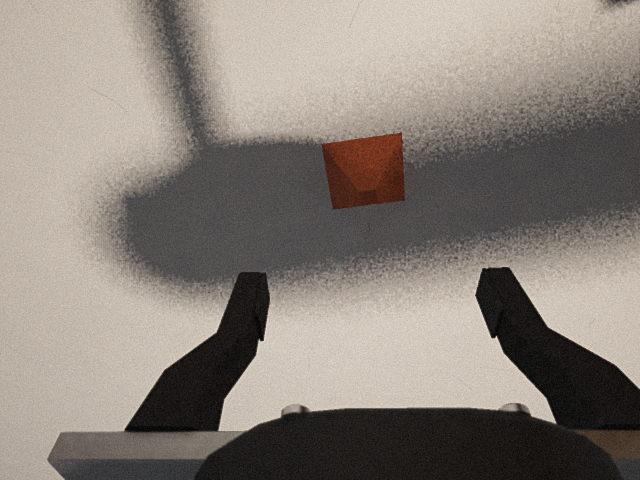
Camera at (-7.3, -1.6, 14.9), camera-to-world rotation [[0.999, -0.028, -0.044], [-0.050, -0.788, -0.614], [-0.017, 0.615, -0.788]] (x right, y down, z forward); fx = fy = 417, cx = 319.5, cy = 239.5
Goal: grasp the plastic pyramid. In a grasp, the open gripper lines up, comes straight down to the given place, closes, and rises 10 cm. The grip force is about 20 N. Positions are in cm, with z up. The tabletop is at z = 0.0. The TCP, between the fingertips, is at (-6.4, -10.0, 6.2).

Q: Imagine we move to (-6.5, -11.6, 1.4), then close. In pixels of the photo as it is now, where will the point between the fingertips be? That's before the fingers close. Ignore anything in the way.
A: (358, 228)

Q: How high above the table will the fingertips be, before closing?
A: 1.4 cm

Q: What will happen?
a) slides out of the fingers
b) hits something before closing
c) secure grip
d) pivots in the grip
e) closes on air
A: e

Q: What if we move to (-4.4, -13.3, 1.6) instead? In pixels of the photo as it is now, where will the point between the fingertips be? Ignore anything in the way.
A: (408, 262)

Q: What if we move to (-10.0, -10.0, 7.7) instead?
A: (238, 324)

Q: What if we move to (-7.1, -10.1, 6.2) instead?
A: (346, 287)
